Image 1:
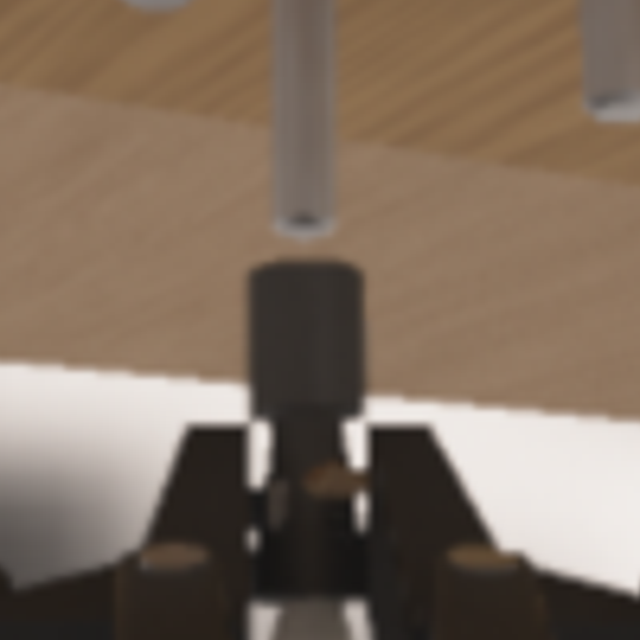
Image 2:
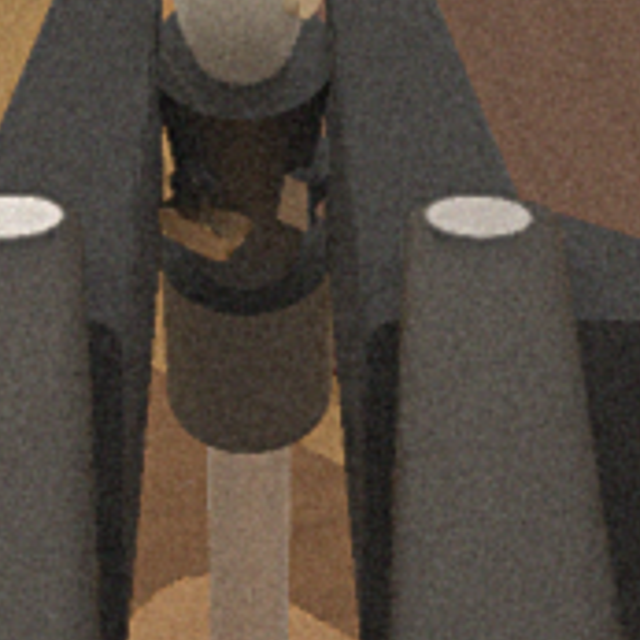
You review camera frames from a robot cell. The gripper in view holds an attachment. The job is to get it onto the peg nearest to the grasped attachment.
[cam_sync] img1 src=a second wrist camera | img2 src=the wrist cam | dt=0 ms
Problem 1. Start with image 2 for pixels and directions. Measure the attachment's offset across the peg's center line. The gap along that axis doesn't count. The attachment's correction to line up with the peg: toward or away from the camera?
Away
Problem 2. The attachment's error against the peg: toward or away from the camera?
Toward
